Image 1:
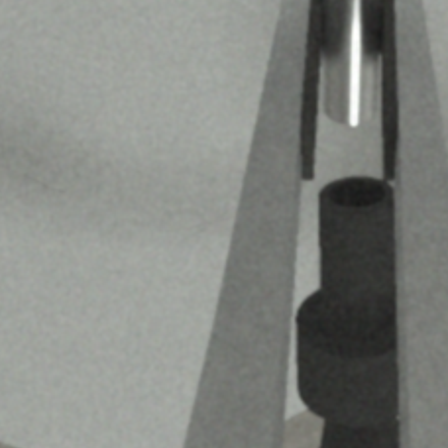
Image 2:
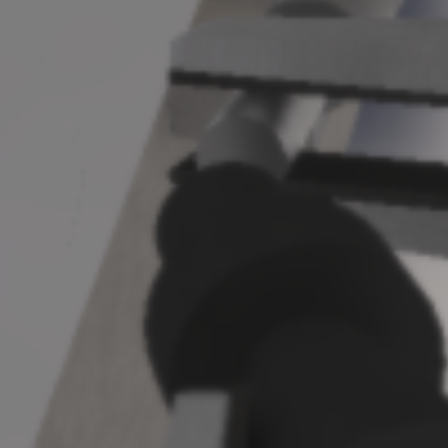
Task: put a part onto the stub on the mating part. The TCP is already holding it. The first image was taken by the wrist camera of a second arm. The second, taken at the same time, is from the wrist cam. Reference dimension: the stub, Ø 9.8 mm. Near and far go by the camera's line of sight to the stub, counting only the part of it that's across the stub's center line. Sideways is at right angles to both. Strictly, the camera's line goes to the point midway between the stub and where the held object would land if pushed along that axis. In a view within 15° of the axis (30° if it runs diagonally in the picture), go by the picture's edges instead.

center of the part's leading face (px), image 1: [357, 193]
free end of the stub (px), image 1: [349, 104]
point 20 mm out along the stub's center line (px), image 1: [347, 188]
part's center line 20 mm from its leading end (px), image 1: [358, 296]
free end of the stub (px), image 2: [241, 160]
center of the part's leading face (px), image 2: [226, 230]
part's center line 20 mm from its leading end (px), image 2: [268, 303]
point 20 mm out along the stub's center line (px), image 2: [206, 214]
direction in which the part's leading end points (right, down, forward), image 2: [-0.30, -0.35, 0.89]
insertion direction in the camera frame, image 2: [0.05, -0.32, 0.95]
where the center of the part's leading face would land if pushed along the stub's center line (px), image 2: [258, 177]
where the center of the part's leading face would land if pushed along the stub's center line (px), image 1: [359, 112]
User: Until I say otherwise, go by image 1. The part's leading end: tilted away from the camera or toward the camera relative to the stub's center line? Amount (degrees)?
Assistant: 21° away
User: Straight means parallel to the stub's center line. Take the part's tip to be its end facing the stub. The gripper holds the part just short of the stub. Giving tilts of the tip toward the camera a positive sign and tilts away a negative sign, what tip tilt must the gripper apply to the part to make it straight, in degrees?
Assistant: +21°
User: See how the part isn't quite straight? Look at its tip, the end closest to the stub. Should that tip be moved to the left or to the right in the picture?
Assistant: Right
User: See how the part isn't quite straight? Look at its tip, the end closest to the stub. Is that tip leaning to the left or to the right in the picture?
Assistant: Left
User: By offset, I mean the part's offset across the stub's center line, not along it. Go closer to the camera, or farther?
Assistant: Farther.
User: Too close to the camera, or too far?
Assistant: Too close.
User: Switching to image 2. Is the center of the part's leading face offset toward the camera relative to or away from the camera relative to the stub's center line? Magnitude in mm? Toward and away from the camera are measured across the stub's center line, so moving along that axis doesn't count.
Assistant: 0.6 mm away
